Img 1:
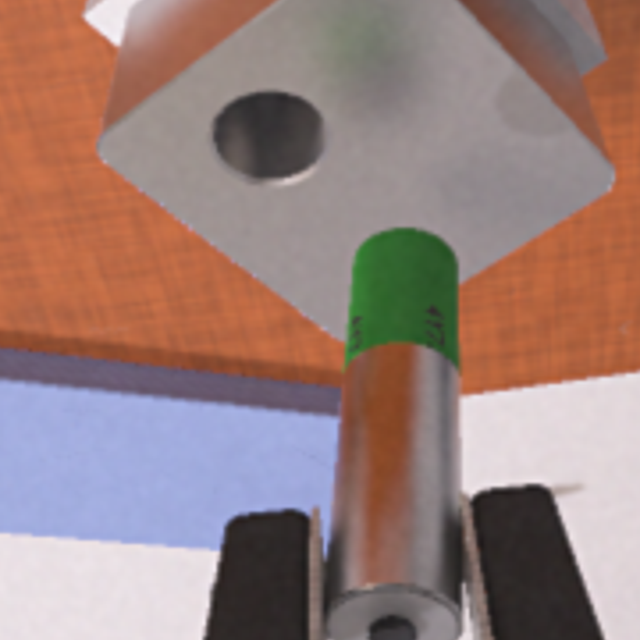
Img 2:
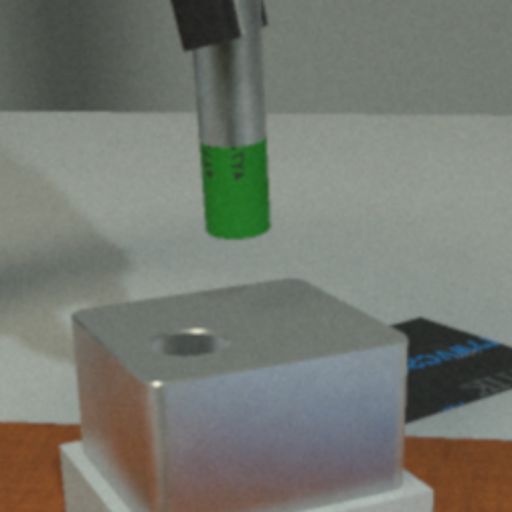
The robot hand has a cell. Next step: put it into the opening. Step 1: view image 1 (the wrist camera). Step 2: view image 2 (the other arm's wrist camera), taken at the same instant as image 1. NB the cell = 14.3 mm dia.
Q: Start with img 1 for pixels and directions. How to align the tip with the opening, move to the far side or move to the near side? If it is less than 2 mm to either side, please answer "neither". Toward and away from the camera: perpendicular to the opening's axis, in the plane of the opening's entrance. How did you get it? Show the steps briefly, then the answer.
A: Img 1: tip at (405, 264), opening at (270, 139)
Img 2: tip at (238, 229), opening at (188, 342)
Let g be the gap along the axis, d the offset away from img 1's camera, and s the offset to the right in img 1
s ≈ 18.2 mm
In img 1 it looks 16.6 mm out along the axis: 0.62 g + 0.78 d - 0.07 s = 16.6
In img 2 it looks 23.8 mm out along the axis: 0.95 g - 0.1 d + 0.3 s = 23.8
Solving: g = 20.0 mm, d = 7.0 mm
=> Near side
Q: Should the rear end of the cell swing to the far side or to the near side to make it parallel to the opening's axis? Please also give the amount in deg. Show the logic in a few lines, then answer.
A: If it were straight, the cell would be seen about 45° from end-on
It's seen about 45° from end-on
Its rear end leans 45 - 45 = 0°
=> 0 degrees
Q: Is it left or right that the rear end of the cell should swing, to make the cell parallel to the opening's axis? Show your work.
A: Tip at (405, 264)
30 mm back along its center line: (398, 454)
If it were straight, that would be at (426, 453)
The difference has a component of 27.8 px left
At about 8.78 px/mm, that's 27.8 / 8.78 = 3.2 mm
Its rear end leans asin(3.2 / 30) = 6° that way, so its tip points right
=> Right
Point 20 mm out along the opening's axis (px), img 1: (267, 235)
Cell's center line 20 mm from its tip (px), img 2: (232, 137)
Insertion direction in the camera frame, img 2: [0.03, 0.90, 0.43]
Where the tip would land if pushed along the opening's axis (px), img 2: (240, 318)
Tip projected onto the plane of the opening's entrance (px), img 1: (394, 168)
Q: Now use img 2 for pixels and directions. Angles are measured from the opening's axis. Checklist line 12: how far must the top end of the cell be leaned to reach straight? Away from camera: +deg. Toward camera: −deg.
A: 6°
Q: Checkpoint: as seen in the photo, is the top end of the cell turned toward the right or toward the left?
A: left
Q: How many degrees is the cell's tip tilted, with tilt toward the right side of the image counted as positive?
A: 2°
